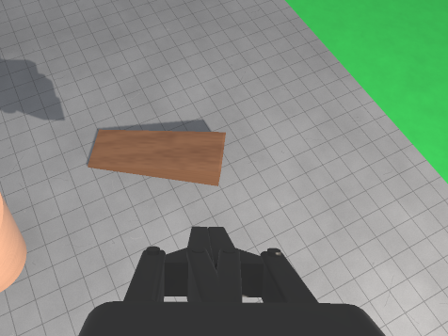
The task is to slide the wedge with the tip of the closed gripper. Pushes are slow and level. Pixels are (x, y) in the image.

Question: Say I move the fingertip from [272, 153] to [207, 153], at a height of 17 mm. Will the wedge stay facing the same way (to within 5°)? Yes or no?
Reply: Yes
